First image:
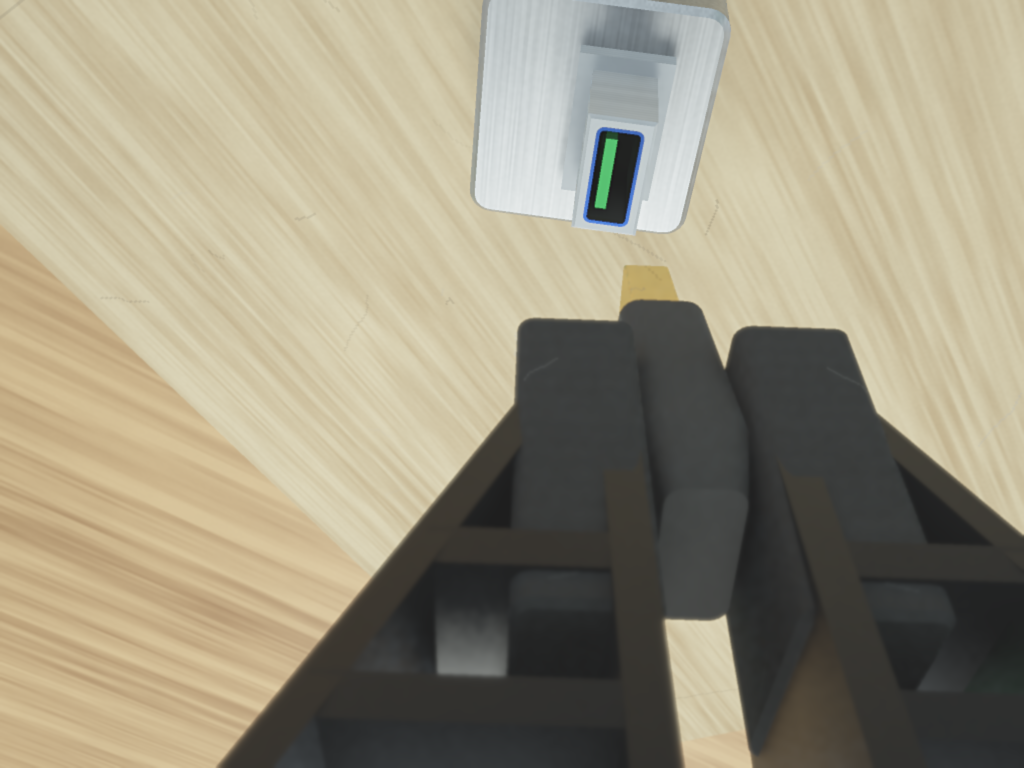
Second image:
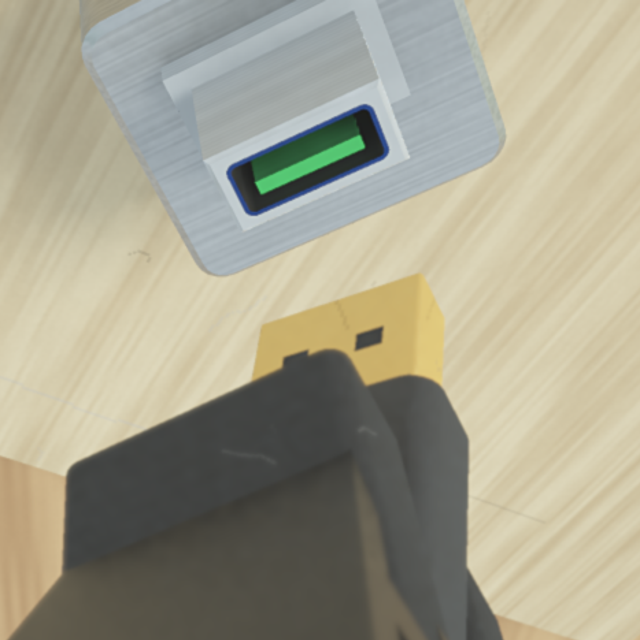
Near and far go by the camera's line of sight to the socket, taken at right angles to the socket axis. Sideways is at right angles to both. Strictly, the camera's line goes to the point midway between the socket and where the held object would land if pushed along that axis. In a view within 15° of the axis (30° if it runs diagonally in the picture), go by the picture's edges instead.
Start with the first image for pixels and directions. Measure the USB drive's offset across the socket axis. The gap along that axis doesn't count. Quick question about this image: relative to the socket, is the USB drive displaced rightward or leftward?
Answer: It's displaced rightward.
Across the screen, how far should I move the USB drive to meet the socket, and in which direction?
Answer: 3.6 mm to the left
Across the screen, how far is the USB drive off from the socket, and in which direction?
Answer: 3.6 mm to the right
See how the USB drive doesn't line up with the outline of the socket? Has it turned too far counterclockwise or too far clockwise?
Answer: counterclockwise
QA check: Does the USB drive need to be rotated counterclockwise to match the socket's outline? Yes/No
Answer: No
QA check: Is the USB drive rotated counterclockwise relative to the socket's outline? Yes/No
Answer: Yes
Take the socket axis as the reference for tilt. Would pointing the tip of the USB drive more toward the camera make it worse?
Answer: No
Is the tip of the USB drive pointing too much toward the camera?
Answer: No
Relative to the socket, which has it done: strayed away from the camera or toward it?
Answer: away
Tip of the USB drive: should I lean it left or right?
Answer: Right.
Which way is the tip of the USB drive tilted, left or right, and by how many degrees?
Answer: Left, 5.9 degrees
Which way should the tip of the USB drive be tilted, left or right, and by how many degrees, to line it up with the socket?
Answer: Right, 5.9 degrees
